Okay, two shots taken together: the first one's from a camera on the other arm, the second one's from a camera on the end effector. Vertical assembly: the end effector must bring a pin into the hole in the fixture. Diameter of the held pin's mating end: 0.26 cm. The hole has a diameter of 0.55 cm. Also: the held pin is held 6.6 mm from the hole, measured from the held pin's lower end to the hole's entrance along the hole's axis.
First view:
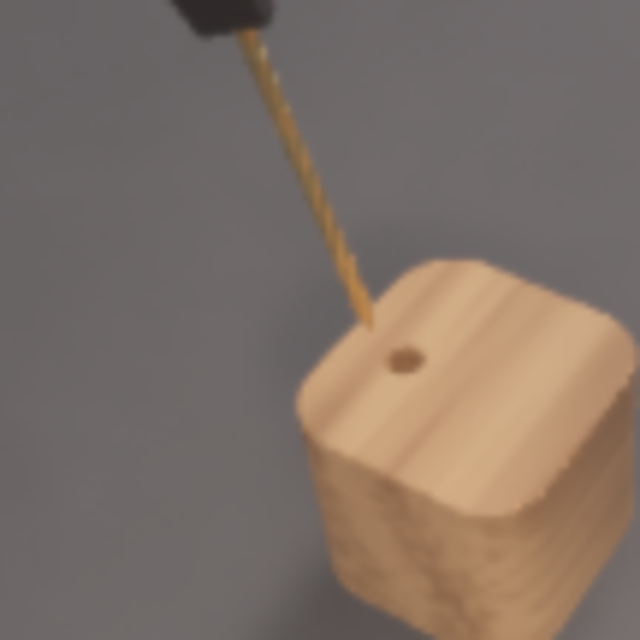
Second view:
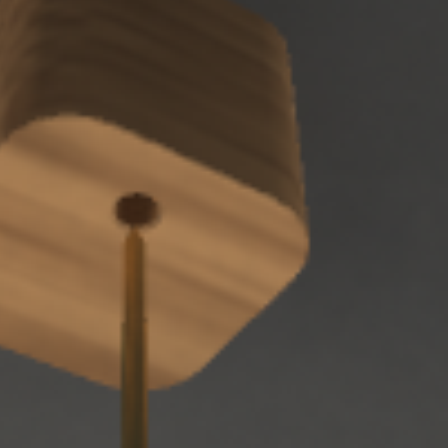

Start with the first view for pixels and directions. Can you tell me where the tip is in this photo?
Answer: (372, 329)
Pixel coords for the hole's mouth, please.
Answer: (404, 358)
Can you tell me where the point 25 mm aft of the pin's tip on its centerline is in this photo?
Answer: (318, 203)
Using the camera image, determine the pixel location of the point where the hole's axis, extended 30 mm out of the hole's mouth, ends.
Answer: (383, 209)
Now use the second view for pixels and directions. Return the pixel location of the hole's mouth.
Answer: (136, 212)
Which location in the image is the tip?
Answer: (134, 227)
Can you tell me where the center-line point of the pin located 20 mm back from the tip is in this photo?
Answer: (134, 335)
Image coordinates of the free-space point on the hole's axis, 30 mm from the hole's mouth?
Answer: (134, 409)
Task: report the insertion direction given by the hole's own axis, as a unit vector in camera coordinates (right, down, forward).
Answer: [0.01, -0.84, 0.54]
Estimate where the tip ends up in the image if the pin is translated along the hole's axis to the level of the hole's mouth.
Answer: (134, 188)
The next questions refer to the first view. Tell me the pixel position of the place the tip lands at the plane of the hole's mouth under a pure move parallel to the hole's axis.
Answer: (377, 360)
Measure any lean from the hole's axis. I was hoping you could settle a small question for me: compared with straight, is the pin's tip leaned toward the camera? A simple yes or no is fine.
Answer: Yes
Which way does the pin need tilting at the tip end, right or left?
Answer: Left
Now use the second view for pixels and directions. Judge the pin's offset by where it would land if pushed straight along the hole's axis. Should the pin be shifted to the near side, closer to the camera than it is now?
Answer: No
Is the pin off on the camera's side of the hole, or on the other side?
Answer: the camera's side
